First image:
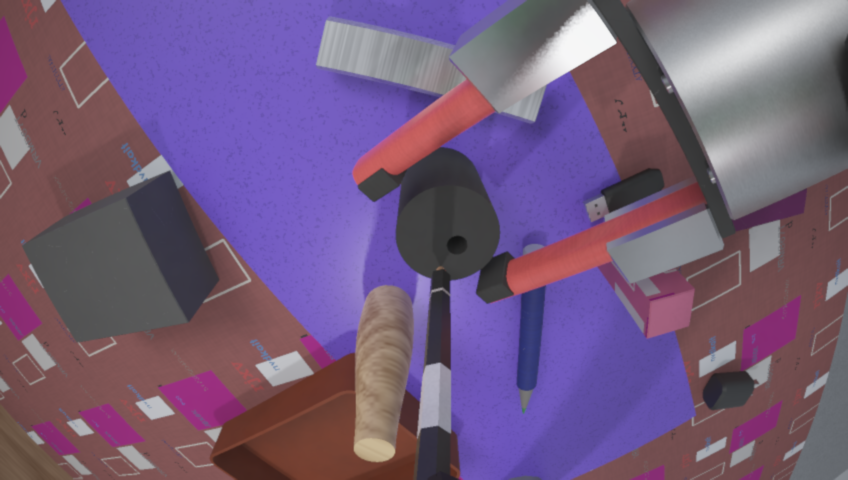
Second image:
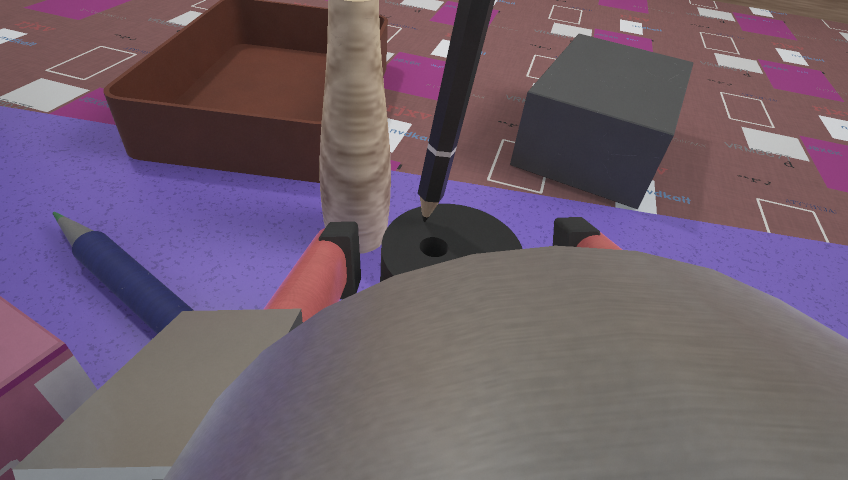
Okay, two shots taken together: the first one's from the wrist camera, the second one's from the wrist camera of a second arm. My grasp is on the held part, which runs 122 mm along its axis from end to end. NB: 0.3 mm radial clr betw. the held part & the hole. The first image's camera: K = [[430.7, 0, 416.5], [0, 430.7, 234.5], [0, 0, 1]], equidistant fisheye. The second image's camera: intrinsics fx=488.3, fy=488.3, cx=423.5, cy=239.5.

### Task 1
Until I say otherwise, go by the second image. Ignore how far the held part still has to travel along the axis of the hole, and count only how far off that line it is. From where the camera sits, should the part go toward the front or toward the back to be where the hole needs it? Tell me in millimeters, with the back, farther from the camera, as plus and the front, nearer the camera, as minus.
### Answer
-11 mm

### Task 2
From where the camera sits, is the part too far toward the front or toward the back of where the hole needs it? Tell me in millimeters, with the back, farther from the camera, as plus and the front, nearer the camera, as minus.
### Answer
+11 mm

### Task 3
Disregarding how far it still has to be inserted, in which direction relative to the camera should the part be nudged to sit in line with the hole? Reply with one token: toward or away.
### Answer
toward

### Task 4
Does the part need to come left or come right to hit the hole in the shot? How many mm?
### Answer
Right, 4 mm

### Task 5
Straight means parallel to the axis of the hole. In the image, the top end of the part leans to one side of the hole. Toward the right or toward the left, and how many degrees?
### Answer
Toward the right, 5°

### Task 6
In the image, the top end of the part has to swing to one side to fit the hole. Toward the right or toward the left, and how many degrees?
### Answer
Toward the left, 5°
